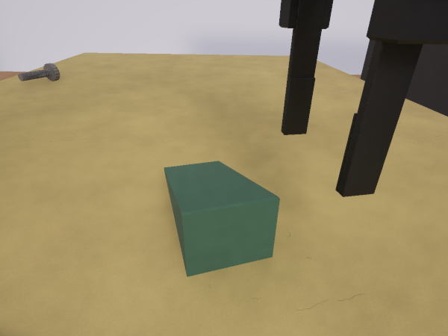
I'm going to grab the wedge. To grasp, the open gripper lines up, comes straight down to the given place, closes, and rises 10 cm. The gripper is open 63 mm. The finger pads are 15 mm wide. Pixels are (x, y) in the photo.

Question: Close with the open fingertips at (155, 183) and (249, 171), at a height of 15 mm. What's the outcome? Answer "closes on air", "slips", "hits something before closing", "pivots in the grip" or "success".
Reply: success
